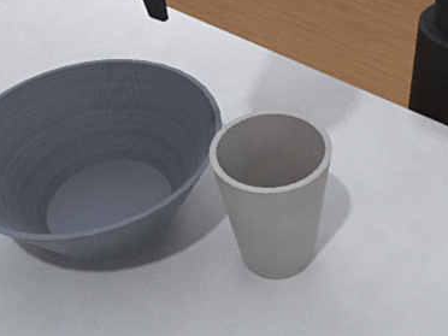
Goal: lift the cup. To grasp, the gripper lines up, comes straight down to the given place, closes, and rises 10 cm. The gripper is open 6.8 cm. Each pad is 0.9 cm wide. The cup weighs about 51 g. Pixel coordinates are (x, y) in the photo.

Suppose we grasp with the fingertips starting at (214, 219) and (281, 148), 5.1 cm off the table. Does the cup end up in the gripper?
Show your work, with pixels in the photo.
Way in: clear.
The fingers overlap it by 3.5 cm from their tips.
Width at the pads: 5.8 cm
Once gripped, the pads press on it about 20° from head-on.
Weight: about 51 g
Center of mass: (274, 204), 1.7 cm horizontally from the middle of where it's gripped
The pads can hold that.
Answer: Yes.
